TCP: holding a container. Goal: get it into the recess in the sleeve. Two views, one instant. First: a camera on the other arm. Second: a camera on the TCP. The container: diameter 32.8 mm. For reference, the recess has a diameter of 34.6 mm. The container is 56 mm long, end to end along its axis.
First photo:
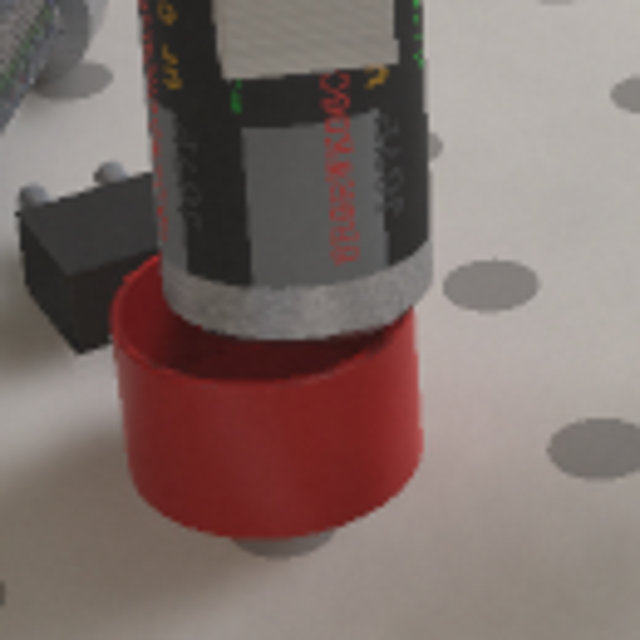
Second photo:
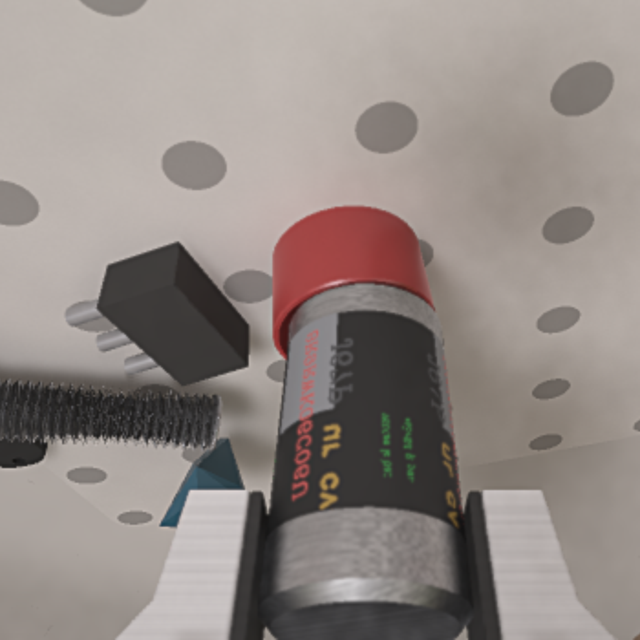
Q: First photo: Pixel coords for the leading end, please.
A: (299, 292)

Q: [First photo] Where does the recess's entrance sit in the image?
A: (261, 301)

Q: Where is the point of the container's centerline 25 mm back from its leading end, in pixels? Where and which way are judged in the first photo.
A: (286, 100)

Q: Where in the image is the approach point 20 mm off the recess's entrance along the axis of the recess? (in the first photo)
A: (247, 159)

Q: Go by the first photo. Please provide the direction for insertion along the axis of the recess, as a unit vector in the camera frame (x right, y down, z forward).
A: [0.06, 0.89, 0.45]

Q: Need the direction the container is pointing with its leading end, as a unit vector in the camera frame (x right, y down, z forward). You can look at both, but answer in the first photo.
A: [0.05, 0.94, 0.34]

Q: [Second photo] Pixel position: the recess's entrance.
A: (355, 333)

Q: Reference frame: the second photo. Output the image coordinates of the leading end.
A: (365, 327)

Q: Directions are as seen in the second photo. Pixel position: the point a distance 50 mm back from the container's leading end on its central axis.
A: (365, 585)

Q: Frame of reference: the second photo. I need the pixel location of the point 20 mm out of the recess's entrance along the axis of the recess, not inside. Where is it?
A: (366, 415)

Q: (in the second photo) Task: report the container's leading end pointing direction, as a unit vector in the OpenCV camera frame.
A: [0.00, -0.66, 0.75]

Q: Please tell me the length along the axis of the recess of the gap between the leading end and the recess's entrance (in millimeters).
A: 1.8 mm

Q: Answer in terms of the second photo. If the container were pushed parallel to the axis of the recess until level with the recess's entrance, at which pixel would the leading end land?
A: (364, 320)

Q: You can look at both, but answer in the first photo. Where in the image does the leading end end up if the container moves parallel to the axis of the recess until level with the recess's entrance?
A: (300, 305)

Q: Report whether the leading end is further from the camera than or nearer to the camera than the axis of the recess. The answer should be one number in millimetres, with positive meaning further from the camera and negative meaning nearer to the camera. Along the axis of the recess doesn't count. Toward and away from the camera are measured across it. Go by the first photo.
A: -1.7

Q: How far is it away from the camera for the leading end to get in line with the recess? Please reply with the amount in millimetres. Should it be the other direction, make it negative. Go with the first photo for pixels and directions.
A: 1.7

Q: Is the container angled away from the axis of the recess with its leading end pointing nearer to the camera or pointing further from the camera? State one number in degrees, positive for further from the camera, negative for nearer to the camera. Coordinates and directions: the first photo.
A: -7

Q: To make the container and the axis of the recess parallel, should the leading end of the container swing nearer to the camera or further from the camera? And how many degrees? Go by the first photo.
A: Further, 7°

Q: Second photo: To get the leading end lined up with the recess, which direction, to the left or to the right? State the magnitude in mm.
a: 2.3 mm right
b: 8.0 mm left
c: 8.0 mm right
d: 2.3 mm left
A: d

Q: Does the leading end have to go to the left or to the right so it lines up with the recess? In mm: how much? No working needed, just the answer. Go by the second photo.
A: Left, 2.3 mm
